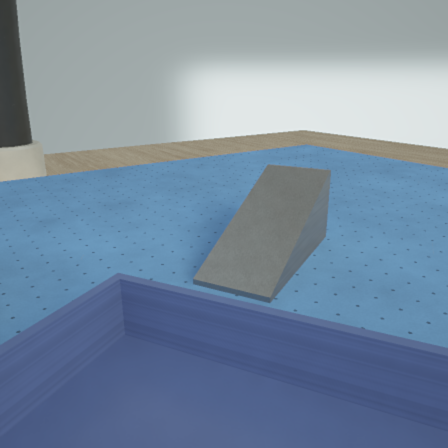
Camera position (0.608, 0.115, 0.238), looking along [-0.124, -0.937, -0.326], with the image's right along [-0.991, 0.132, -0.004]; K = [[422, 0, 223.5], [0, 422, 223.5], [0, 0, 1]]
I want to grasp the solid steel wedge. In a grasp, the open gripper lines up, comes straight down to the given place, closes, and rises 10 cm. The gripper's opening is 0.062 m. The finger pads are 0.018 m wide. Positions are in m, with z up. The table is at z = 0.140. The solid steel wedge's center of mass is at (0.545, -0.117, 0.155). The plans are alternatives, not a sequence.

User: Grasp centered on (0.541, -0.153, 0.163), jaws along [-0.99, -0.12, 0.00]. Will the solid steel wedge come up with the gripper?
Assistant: No.

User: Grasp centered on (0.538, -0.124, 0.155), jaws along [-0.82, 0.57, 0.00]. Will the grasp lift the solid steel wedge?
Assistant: Yes

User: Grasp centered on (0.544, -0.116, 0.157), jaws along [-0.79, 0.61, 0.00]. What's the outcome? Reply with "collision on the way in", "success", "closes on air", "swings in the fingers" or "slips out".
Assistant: success
